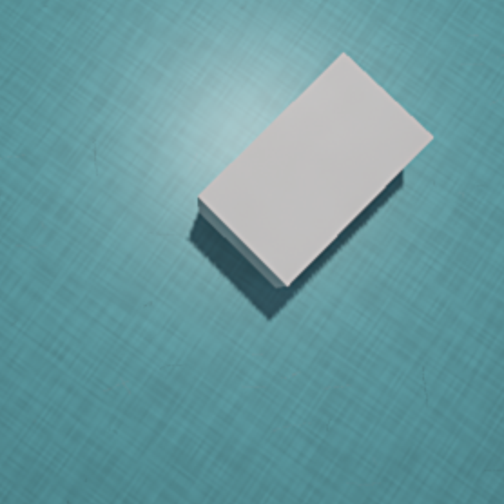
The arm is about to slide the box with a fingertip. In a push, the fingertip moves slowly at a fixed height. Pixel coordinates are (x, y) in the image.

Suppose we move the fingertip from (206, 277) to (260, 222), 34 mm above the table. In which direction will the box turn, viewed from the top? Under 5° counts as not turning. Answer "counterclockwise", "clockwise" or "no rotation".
no rotation
